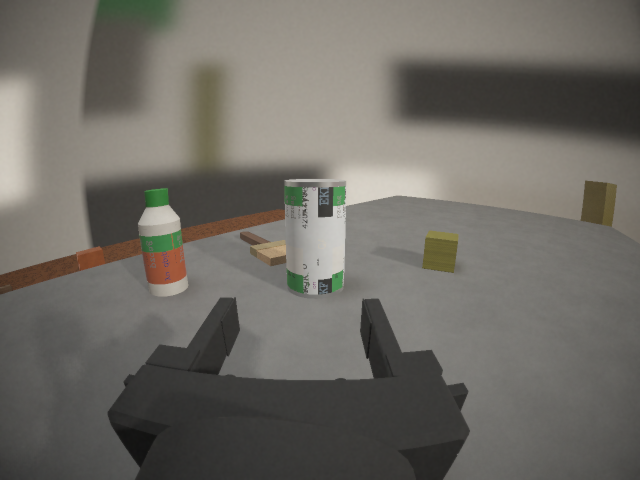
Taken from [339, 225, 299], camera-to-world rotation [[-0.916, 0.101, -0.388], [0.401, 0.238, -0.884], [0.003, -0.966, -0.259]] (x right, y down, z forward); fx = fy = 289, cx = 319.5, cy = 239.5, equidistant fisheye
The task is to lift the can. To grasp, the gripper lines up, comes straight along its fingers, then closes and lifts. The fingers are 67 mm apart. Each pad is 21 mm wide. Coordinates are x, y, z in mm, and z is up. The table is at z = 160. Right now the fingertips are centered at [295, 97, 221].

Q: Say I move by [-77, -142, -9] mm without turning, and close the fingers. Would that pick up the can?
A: No.

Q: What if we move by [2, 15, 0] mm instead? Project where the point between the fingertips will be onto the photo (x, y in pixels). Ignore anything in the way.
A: [306, 330]

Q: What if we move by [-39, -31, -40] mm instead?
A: [336, 333]

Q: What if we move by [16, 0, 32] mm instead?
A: [265, 264]

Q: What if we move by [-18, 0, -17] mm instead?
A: [329, 334]
